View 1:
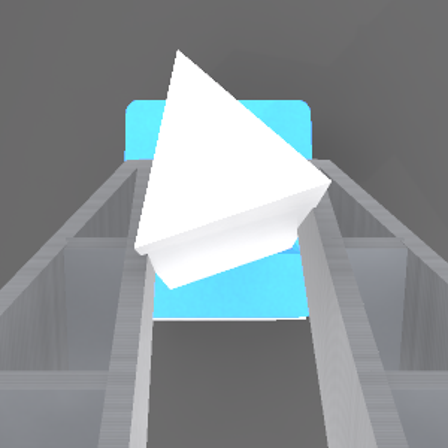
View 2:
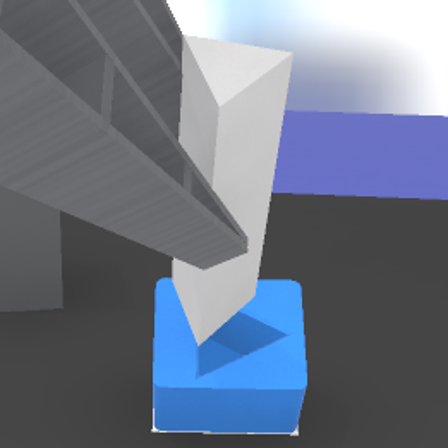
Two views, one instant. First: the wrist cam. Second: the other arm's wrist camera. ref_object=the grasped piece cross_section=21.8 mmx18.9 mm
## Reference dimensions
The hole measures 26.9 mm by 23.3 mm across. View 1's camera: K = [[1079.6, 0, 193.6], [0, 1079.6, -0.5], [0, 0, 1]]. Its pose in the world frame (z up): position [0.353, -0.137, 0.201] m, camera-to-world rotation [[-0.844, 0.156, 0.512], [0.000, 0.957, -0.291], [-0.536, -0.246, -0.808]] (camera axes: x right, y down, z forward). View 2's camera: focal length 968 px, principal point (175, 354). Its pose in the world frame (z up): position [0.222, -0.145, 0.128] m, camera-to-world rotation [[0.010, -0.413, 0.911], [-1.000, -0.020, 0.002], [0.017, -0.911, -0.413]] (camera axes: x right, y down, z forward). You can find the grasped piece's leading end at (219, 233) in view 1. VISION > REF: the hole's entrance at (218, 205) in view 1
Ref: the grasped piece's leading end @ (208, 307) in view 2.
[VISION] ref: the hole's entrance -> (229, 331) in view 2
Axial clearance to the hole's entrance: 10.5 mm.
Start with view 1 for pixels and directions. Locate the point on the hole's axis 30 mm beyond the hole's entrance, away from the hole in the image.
(223, 184)

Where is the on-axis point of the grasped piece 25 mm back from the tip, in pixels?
(218, 215)

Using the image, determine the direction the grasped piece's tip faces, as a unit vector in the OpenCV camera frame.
[0.03, 0.31, 0.95]

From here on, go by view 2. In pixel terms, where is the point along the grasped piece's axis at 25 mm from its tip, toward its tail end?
(214, 241)

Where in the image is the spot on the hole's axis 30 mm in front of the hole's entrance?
(236, 259)

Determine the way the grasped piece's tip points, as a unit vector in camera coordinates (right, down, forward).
[-0.03, 0.57, 0.82]

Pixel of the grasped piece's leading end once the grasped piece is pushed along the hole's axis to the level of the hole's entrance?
(206, 330)

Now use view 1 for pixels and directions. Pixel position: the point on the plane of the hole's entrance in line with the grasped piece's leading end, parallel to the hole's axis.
(218, 238)

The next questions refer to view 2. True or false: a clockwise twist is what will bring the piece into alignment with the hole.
True

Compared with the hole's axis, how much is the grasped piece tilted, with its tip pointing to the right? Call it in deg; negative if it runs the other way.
-1

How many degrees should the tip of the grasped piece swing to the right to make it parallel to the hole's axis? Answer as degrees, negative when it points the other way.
1

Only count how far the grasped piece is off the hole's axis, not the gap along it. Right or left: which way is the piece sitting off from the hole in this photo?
left

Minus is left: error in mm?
-5.9 mm

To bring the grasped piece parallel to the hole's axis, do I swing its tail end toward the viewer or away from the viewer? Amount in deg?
Toward, 2°

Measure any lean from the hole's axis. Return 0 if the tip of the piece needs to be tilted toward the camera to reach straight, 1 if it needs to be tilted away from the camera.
1

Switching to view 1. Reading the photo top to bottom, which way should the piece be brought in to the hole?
Toward the top

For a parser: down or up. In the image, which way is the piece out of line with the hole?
down
